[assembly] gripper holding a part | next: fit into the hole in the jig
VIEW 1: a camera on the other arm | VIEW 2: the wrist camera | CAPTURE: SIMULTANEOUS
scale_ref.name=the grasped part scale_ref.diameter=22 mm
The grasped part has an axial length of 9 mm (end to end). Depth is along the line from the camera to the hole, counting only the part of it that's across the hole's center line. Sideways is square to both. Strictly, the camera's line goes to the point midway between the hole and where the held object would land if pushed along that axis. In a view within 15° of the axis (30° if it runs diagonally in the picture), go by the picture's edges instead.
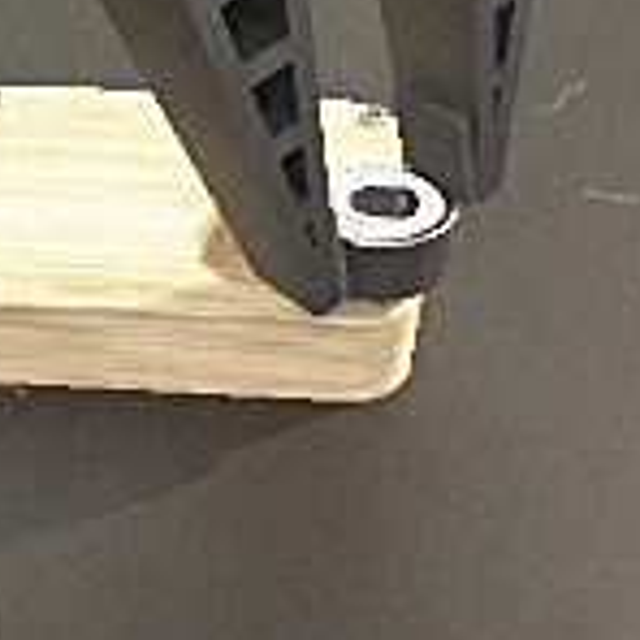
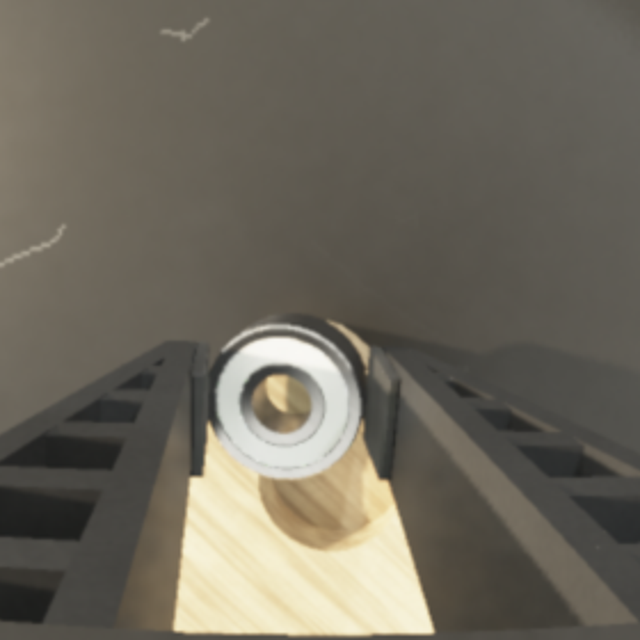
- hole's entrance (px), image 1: (267, 244)
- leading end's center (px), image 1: (371, 258)
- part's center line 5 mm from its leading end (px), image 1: (374, 228)
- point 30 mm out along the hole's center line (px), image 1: (285, 63)
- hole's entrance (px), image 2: (328, 485)
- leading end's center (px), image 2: (294, 386)
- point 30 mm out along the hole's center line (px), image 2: (293, 561)
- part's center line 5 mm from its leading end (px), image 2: (287, 396)
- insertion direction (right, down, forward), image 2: [0.25, -0.20, 0.95]
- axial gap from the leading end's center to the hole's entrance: 5.1 mm
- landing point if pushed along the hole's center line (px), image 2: (300, 380)
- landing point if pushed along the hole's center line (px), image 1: (367, 286)
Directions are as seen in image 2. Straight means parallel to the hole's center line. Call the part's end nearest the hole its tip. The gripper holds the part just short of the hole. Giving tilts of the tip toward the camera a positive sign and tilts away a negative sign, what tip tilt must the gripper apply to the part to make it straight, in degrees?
-3°
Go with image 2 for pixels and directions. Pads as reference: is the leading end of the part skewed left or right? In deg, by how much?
right, 14°
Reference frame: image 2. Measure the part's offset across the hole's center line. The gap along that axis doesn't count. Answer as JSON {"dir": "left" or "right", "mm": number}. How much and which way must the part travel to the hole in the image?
{"dir": "right", "mm": 12.2}
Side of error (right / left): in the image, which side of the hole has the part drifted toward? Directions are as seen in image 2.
Left
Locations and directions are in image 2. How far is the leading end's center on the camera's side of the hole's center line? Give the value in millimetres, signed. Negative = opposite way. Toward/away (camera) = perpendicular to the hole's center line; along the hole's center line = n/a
12.2
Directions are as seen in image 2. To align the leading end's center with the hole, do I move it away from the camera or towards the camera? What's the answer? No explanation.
away
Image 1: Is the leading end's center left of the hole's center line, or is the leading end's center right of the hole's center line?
right
